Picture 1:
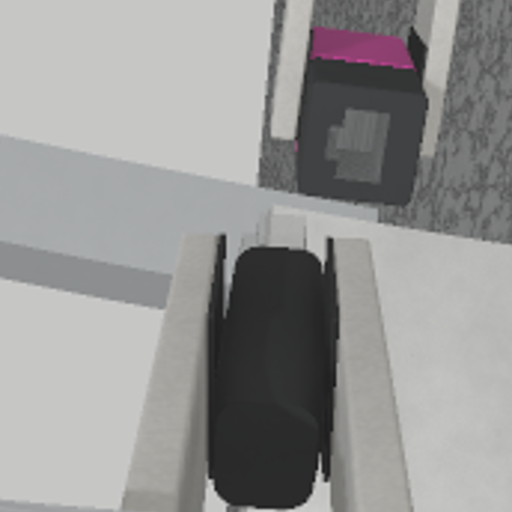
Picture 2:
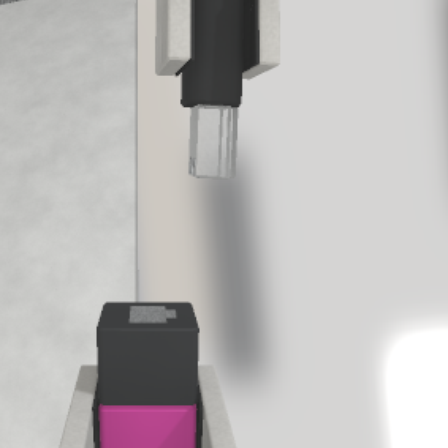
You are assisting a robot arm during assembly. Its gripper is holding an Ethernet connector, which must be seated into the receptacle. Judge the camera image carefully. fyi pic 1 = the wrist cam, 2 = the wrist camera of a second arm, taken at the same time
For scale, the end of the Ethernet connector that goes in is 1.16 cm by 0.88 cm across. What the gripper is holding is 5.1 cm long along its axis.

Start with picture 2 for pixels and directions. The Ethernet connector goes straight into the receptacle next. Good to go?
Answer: Not yet. Turn the Ethernet connector 4 deg clockwise, as seen from its back end. Shift the Ethernet connector 12.1 mm left and 8.2 mm to the near side. Then slide it straight in.
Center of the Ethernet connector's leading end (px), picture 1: (280, 251)
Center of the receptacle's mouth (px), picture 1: (362, 146)
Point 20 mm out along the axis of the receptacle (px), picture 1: (371, 192)
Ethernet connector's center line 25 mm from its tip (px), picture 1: (274, 334)
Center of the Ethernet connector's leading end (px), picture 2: (207, 176)
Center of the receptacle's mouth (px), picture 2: (147, 314)
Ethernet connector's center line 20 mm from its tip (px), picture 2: (210, 83)
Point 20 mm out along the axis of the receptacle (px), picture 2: (148, 217)
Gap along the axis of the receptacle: 27.9 mm
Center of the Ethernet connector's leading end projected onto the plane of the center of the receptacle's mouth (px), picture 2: (204, 304)
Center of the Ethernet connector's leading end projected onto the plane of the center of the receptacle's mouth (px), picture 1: (281, 179)
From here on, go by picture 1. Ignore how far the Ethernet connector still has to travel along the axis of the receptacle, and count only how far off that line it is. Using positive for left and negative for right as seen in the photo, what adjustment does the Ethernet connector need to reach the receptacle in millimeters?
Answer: -13.8 mm
